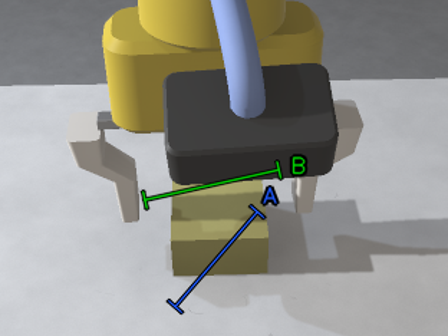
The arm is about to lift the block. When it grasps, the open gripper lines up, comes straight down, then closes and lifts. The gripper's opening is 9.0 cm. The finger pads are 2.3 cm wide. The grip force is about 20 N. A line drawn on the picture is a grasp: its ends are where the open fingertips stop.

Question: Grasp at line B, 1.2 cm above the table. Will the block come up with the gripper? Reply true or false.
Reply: false
